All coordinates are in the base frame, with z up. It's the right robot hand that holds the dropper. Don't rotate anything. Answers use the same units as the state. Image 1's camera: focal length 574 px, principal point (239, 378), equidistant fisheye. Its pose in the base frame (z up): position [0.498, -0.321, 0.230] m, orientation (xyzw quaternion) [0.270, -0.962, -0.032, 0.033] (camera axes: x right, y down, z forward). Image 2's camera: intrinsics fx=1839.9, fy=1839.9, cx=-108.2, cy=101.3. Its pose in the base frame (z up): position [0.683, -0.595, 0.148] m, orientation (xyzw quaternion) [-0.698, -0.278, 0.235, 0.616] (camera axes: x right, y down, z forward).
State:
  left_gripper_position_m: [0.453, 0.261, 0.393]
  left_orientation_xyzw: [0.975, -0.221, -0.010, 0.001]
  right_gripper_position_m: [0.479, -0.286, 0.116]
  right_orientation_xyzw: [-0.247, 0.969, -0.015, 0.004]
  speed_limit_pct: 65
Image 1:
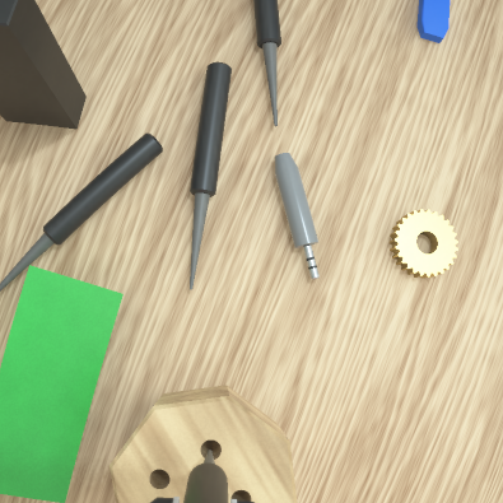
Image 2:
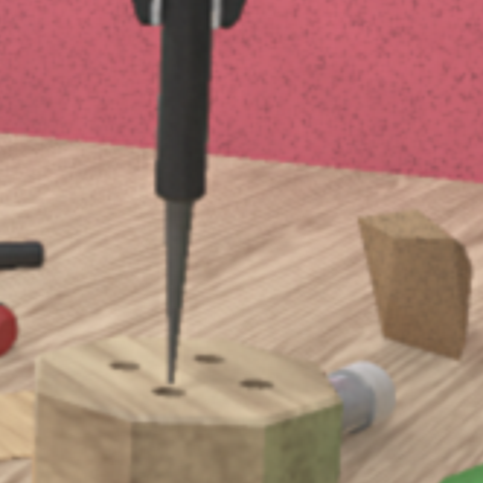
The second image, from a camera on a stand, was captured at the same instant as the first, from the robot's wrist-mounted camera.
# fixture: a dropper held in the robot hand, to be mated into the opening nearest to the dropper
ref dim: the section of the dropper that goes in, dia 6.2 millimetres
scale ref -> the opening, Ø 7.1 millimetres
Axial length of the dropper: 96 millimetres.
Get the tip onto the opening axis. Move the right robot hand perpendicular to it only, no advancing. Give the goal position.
[0.479, -0.286, 0.116]
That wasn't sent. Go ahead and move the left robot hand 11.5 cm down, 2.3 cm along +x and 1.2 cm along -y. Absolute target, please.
[0.476, 0.249, 0.278]
